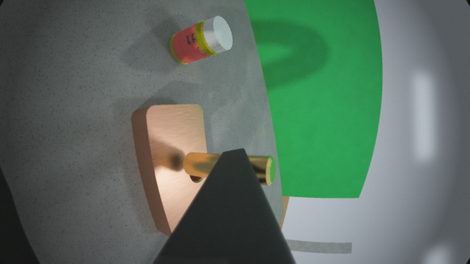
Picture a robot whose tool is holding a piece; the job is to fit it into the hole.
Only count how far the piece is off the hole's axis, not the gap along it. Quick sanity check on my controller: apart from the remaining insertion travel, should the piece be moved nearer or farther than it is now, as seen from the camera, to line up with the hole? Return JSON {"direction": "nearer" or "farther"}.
{"direction": "farther"}
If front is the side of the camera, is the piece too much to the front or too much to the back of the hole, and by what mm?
Too much to the front, 23 mm.
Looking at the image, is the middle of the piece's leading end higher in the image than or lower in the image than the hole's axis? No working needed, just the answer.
higher
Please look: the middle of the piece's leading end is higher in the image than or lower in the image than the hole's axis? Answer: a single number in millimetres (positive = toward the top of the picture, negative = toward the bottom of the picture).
+6
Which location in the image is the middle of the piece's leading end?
(189, 163)
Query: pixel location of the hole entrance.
(197, 170)
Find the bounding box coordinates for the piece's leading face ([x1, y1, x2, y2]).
[183, 154, 195, 172]
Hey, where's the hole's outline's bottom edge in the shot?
(196, 181)
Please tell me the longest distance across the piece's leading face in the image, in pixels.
18 px
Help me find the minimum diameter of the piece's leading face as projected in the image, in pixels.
12 px
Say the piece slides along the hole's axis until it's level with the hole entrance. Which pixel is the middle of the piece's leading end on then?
(183, 162)
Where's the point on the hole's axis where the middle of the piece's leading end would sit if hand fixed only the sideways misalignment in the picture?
(204, 171)
